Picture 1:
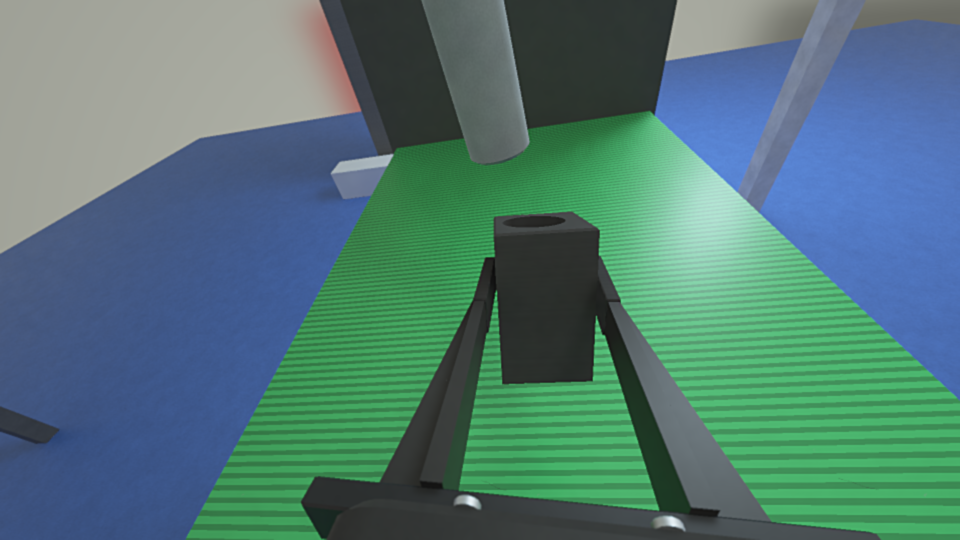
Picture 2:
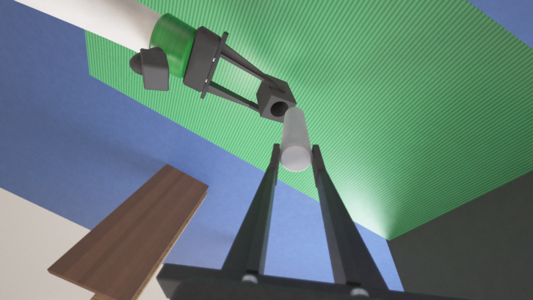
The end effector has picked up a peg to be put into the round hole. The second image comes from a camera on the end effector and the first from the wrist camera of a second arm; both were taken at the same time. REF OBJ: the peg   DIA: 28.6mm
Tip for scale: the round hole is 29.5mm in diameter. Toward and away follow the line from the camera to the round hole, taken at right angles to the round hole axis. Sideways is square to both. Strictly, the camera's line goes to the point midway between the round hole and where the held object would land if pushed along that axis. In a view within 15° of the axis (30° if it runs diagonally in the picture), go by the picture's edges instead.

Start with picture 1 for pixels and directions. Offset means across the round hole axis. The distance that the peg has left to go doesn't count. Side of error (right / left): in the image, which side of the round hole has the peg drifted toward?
Left
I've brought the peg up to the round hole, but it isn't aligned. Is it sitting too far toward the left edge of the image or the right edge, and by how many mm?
The left edge, 14.5 mm
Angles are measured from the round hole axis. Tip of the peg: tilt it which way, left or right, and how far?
10° to the left
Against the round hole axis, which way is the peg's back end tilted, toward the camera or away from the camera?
toward
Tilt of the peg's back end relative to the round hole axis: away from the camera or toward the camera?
toward
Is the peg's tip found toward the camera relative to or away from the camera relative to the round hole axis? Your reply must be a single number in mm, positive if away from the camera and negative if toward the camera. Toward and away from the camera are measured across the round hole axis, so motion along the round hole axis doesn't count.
10.0
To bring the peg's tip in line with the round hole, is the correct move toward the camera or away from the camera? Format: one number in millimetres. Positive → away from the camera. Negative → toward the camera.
-10.0
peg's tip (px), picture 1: [500, 152]
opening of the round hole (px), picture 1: [533, 221]
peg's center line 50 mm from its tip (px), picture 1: [469, 26]
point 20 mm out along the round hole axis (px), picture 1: [532, 177]
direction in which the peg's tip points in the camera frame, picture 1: [0.27, 0.73, 0.63]
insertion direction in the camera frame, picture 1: [0.07, 0.95, 0.32]
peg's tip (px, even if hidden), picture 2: [294, 116]
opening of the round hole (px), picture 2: [279, 109]
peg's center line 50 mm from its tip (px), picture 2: [294, 128]
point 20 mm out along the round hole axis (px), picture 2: [281, 116]
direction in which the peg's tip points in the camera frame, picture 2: [0.13, -0.45, 0.88]
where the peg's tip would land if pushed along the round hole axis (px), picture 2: [289, 104]
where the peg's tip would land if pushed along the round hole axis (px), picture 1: [503, 219]
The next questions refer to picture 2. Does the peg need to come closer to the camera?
No.
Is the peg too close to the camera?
Yes.
